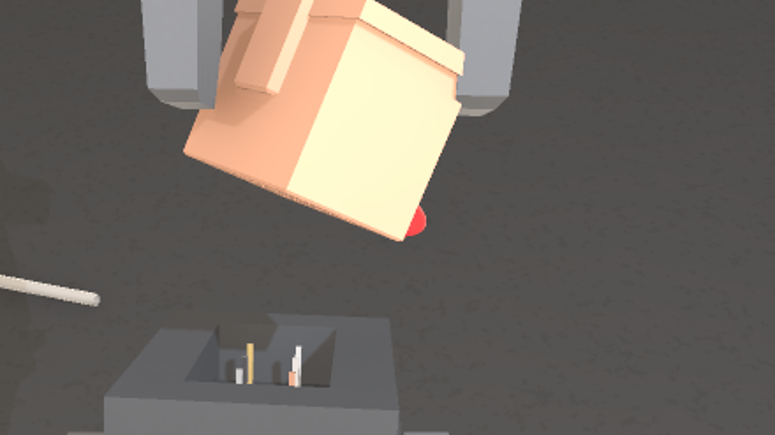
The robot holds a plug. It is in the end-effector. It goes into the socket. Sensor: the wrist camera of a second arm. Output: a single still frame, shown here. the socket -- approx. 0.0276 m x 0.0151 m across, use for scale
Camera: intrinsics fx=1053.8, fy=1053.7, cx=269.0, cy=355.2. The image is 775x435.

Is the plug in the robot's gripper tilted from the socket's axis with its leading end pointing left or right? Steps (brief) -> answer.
Leading end at (284, 195)
10 mm back along its center line: (320, 107)
If it were straight, that would be at (286, 100)
The difference has a component of 34.3 px right
At about 9.4 px/mm, that's 34.3 / 9.4 = 3.6 mm
Its back end leans asin(3.6 / 10) = 21° that way, so its leading end points left
Final answer: left
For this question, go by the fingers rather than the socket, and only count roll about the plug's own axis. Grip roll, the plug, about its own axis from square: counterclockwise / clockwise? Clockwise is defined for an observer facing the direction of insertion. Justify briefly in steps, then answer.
Across its leading end, its midline runs from (228, 170) to (337, 217)
Square in the fingers, that would run from (222, 169) to (346, 221)
So it's rolled about 33° counterclockwise
Final answer: counterclockwise
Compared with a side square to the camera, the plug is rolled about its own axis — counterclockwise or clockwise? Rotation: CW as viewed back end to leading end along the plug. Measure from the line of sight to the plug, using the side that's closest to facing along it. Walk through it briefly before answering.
Across its leading end, its midline runs from (228, 170) to (337, 217)
Square to the camera, that would run from (222, 168) to (346, 221)
So it's rolled about 28° counterclockwise
Final answer: counterclockwise
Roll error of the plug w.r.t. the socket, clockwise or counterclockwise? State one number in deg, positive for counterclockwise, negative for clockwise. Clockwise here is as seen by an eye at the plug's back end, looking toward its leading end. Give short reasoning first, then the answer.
Across its leading end, its midline runs from (228, 170) to (337, 217)
Matched to the socket, that would run from (222, 169) to (346, 221)
So it's rolled about 31° counterclockwise
Final answer: 31
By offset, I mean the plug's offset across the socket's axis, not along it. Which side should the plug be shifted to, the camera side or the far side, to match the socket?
The far side, 3.0 mm.
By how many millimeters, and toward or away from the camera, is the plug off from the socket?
3.0 mm toward the camera.
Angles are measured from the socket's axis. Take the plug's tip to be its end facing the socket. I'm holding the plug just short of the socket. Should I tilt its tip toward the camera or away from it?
Away from the camera.
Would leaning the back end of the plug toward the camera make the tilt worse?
No
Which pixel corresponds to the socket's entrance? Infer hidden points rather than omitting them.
(268, 351)
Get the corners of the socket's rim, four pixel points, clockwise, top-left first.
(219, 322), (336, 327), (329, 387), (183, 381)
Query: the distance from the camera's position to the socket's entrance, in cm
12.1 cm
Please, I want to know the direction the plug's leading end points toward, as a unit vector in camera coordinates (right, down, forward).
[-0.39, 0.91, 0.13]
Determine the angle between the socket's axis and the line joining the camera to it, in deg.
76 degrees
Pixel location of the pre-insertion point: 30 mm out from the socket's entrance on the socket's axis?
(274, 82)
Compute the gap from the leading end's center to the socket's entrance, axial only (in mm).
18.3 mm
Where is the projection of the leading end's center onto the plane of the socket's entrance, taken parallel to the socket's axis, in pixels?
(280, 358)
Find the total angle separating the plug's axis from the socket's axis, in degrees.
22 degrees
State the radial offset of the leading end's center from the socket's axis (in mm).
3.3 mm
